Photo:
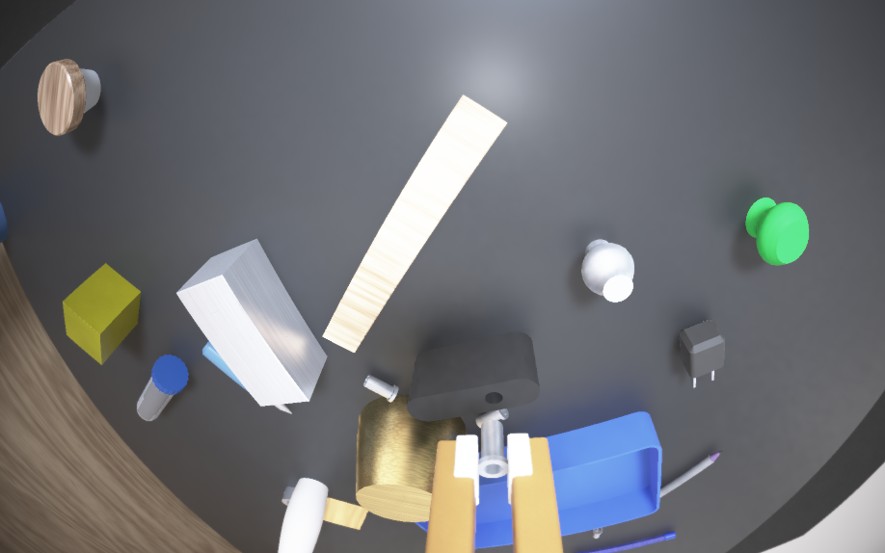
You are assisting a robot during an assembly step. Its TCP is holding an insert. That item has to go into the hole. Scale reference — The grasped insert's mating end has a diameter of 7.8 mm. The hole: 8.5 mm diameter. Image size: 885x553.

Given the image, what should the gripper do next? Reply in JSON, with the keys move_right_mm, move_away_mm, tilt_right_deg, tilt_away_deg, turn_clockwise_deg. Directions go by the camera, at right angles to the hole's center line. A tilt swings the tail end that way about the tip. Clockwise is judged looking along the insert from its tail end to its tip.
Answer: {"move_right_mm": 1.0, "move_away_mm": 27.5, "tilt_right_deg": 0, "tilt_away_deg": 5, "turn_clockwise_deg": 0}
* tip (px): (491, 427)
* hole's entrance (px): (493, 398)
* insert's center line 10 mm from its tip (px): (492, 449)
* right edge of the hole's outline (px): (502, 397)
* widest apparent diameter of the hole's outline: 18 px
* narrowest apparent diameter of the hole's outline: 12 px
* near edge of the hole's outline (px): (493, 392)
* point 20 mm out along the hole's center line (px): (494, 432)
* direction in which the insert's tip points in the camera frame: [0.04, -0.48, 0.88]
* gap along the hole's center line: 37 mm
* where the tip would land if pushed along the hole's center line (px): (490, 355)
